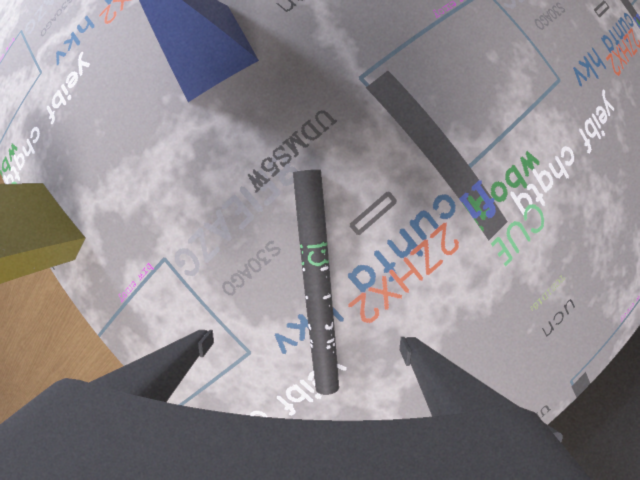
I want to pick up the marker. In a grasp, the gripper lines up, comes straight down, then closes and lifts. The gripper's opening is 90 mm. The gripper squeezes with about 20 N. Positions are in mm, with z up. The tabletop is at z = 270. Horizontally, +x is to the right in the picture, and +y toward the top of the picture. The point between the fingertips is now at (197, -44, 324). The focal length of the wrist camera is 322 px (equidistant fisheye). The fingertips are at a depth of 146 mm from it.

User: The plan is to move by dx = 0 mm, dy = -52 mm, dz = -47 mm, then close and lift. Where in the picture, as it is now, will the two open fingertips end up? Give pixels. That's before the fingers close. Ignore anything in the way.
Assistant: (245, 375) and (378, 380)

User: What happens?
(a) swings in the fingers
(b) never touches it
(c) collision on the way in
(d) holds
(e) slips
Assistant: d
